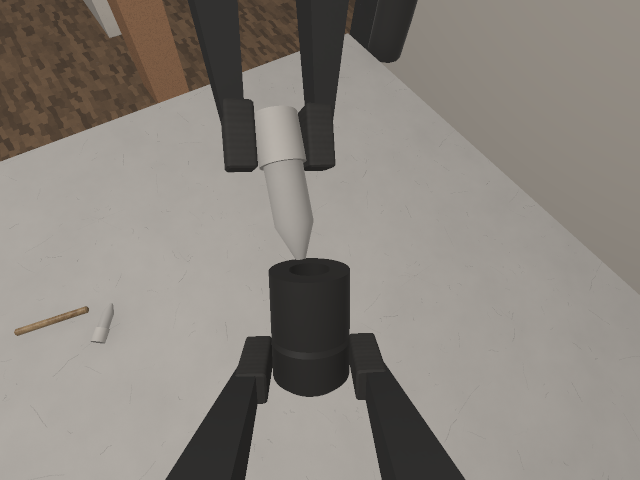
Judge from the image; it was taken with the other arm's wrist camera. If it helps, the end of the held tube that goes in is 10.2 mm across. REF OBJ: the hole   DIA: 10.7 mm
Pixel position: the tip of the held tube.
(300, 259)

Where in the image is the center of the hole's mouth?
(309, 269)

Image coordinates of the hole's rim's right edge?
(330, 268)

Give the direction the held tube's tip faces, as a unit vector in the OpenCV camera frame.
[0.18, 0.98, 0.02]

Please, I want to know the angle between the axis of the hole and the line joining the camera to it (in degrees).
72°

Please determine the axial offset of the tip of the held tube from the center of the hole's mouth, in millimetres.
2.4 mm

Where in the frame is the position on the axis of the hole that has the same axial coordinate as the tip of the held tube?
(309, 259)

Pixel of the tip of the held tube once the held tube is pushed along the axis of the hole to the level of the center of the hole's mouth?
(301, 268)

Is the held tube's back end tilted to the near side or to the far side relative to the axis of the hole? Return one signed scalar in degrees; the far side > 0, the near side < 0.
+11

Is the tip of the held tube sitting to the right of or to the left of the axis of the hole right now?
Left

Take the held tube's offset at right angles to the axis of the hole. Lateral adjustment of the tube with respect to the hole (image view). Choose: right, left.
Right

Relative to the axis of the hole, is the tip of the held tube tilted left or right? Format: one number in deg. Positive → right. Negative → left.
+9

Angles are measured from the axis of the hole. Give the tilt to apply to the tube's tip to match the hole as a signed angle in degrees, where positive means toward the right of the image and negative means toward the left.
-9°
